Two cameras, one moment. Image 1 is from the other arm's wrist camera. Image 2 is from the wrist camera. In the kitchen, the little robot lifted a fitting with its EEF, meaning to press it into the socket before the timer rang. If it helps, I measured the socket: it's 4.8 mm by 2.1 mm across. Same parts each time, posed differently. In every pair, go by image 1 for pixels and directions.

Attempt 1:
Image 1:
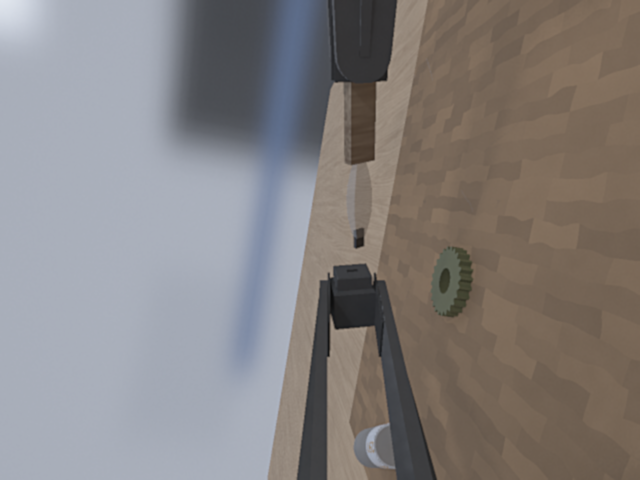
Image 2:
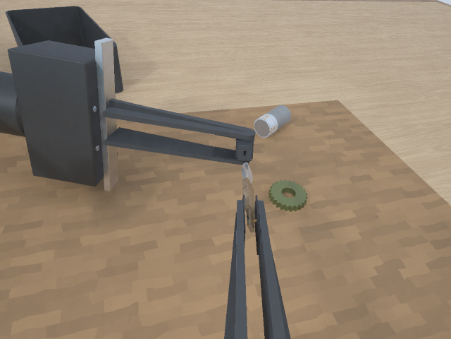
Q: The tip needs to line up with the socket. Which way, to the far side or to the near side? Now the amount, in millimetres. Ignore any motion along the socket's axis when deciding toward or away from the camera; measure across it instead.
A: near side, 1.6 mm
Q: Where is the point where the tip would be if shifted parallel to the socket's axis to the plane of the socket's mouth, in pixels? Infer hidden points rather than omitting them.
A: (358, 268)
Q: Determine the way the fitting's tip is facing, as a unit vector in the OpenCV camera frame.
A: [0.03, 0.89, 0.45]
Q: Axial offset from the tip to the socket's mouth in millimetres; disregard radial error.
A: 10.1 mm

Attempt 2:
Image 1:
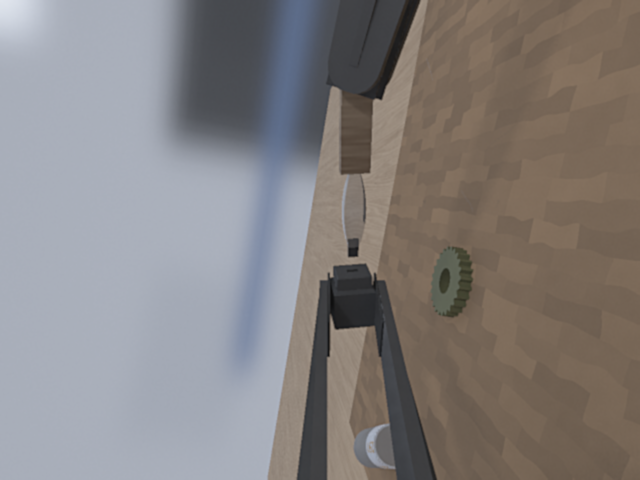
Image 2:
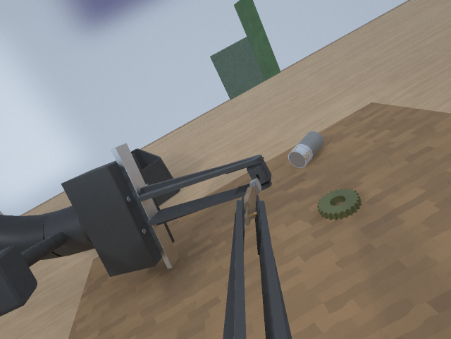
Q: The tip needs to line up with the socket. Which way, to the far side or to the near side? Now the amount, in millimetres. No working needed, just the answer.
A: near side, 0.1 mm
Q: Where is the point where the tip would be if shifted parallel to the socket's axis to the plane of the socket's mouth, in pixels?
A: (352, 270)
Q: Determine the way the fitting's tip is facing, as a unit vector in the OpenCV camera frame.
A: [0.01, 0.89, 0.45]
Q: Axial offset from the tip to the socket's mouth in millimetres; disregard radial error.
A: 6.5 mm
